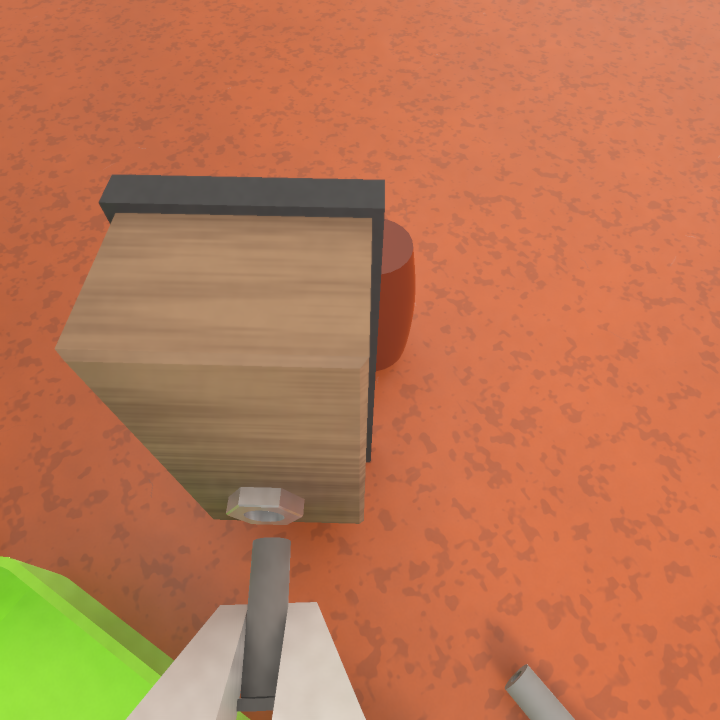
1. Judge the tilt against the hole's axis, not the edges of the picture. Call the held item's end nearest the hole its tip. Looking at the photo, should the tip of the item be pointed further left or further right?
It should be pointed further right.
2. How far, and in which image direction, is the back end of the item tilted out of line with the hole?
4° to the right
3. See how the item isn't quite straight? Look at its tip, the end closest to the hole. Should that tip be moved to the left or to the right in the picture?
Right
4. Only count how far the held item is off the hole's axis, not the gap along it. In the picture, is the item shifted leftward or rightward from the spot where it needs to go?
It's shifted rightward.
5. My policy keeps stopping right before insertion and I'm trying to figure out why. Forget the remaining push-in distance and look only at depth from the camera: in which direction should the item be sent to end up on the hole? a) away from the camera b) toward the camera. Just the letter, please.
b
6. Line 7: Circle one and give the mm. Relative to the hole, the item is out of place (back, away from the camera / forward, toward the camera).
Back, away from the camera, 4.4 mm
